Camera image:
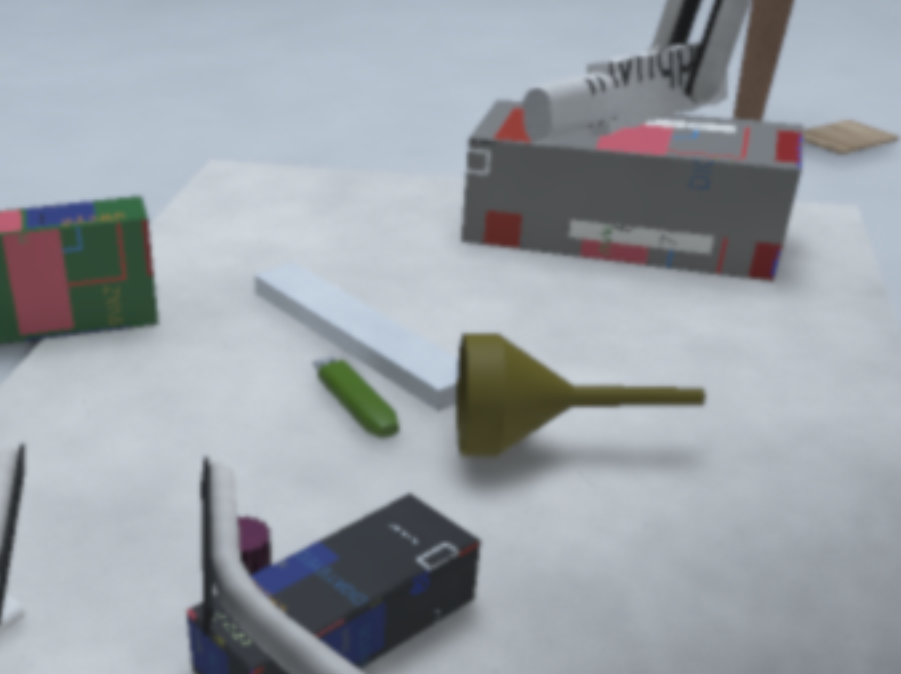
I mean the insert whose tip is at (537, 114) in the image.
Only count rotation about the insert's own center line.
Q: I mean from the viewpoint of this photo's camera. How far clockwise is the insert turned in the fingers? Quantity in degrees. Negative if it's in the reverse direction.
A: -10

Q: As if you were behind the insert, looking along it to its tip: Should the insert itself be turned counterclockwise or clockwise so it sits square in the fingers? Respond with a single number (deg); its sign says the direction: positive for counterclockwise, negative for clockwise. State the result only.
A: 10

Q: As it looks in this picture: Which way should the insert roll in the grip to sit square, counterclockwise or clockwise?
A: Clockwise
